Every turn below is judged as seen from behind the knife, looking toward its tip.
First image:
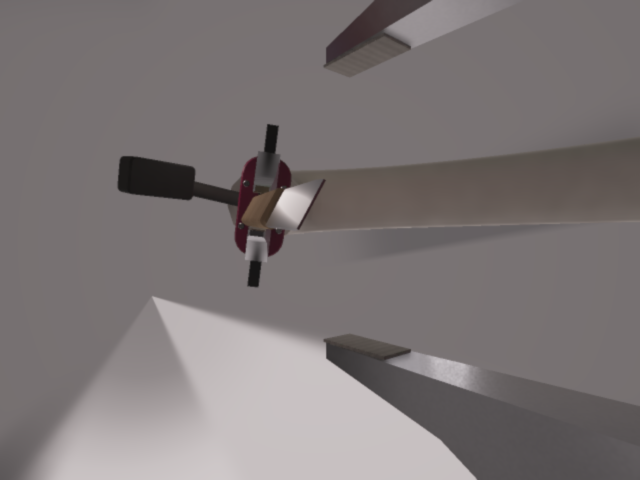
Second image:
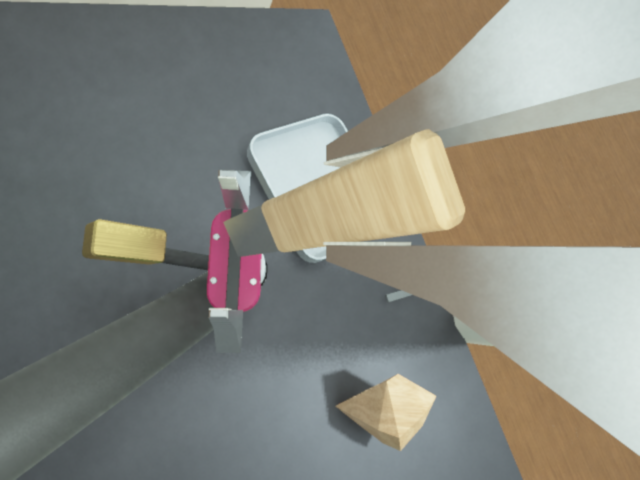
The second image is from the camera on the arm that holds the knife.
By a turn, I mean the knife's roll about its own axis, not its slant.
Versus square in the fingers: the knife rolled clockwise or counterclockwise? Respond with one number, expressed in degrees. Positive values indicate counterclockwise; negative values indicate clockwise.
22
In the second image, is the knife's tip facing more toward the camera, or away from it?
away
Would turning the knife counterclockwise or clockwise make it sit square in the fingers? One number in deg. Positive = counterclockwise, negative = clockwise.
-22
